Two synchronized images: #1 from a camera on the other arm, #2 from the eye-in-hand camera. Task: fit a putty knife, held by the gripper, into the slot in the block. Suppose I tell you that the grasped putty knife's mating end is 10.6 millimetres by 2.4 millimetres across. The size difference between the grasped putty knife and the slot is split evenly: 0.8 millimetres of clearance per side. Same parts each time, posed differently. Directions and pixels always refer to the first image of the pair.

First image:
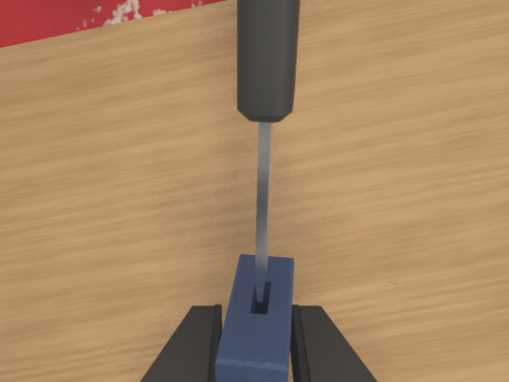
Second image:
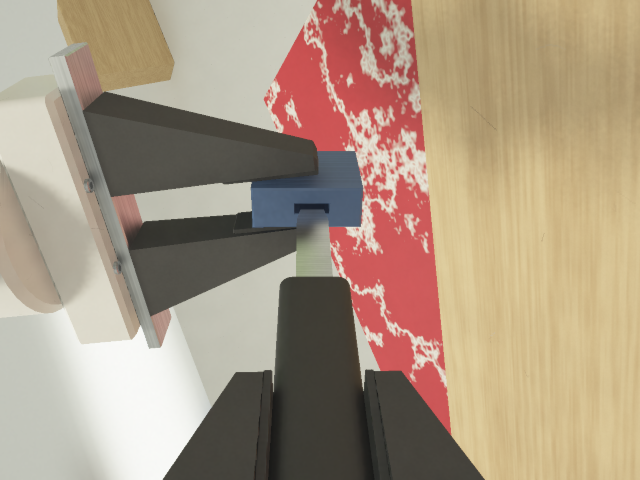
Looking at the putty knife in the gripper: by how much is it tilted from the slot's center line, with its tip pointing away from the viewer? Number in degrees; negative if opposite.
0
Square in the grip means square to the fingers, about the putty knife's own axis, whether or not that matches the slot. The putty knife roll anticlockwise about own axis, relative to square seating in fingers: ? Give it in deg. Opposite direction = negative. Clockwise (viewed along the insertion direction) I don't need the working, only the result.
0
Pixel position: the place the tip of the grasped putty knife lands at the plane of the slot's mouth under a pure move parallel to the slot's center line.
(261, 296)

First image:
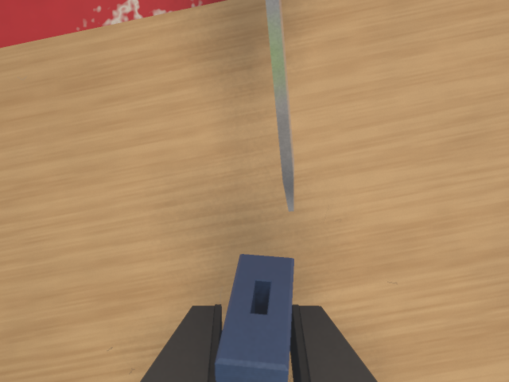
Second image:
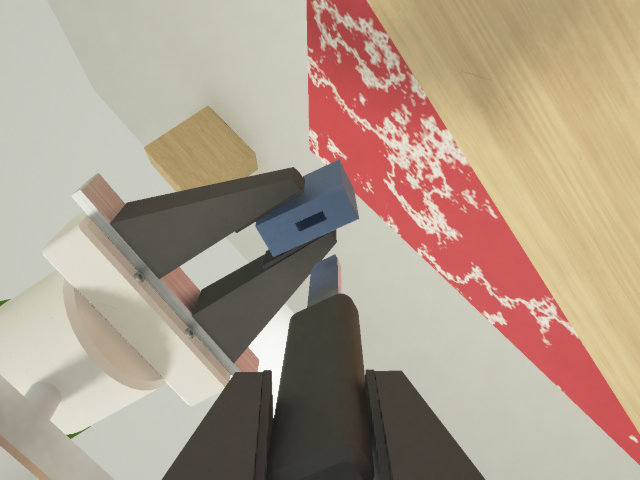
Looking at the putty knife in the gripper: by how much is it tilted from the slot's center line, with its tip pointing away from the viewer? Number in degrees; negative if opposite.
-2
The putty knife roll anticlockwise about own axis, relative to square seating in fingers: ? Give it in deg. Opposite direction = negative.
28
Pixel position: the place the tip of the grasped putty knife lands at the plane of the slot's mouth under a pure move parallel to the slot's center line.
(285, 289)

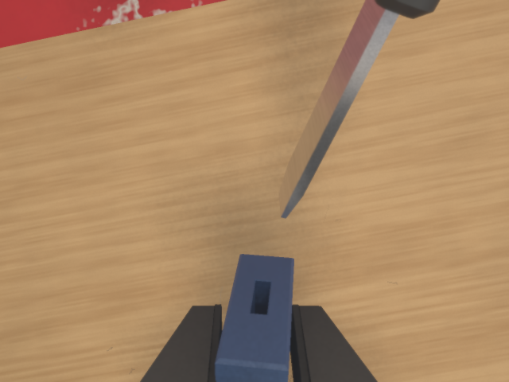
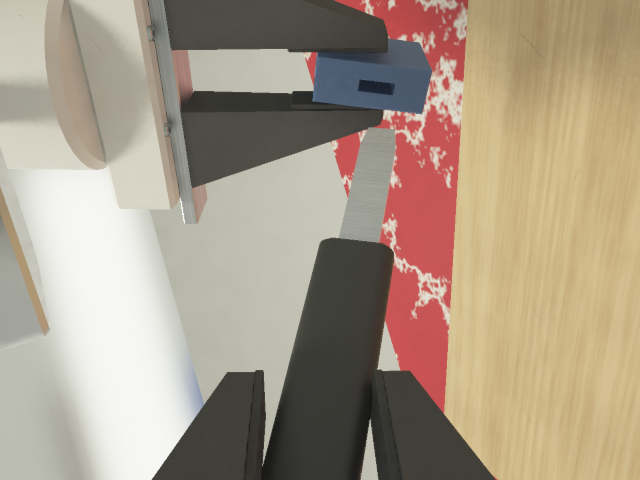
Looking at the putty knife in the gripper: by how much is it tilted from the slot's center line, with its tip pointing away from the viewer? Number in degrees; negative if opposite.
10
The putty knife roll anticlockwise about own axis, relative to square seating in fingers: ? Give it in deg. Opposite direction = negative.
6
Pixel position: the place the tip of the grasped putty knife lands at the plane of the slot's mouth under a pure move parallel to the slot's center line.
(277, 296)

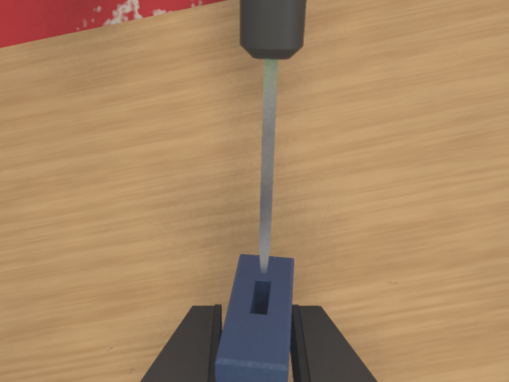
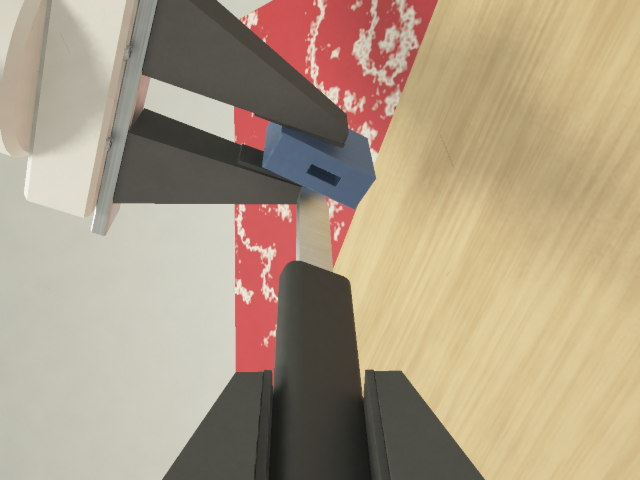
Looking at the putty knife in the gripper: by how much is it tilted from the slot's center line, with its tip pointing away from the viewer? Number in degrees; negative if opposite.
0
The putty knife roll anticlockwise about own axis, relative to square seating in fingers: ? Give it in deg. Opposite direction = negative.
-25
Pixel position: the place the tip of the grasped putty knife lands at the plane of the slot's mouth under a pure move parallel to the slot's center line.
(262, 309)

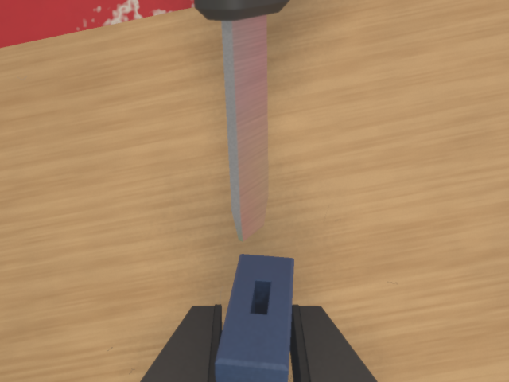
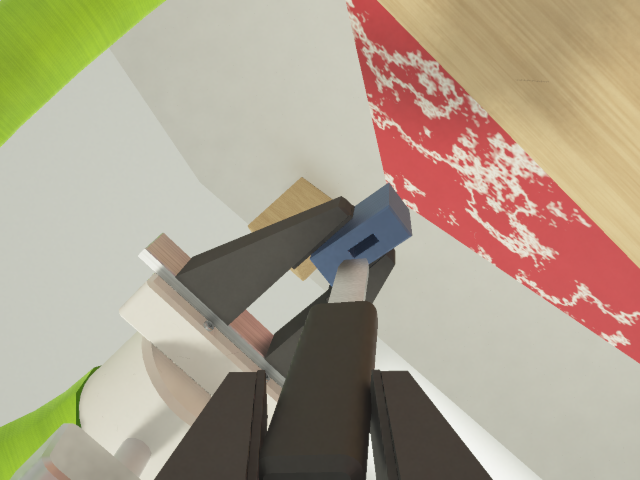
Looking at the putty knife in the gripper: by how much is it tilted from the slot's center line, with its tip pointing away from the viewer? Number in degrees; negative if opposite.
-1
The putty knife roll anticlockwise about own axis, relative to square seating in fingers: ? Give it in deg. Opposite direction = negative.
8
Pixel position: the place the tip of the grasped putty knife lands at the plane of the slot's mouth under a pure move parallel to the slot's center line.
(250, 297)
